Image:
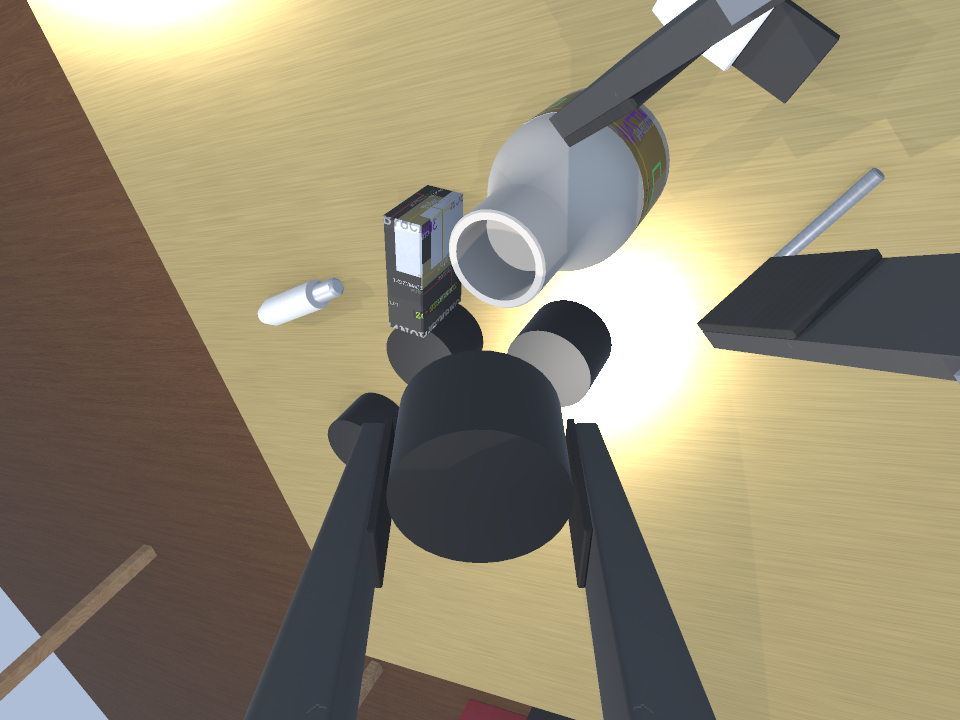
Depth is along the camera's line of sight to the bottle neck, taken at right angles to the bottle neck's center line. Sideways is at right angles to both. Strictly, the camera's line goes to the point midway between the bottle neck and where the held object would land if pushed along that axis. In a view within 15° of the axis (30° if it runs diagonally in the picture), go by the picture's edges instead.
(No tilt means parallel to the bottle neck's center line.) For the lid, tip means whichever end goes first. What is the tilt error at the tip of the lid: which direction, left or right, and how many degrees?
Left, 21.4°

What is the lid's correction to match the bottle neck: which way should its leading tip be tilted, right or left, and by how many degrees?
Right, 21.4 degrees

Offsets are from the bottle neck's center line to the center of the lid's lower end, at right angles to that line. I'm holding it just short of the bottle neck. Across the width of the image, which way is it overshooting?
To the right.

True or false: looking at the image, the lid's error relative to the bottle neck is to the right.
True

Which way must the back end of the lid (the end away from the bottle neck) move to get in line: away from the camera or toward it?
Away from the camera

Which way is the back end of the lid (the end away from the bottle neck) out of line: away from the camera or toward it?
Toward it

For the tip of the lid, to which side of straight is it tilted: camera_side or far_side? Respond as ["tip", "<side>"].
["tip", "far_side"]
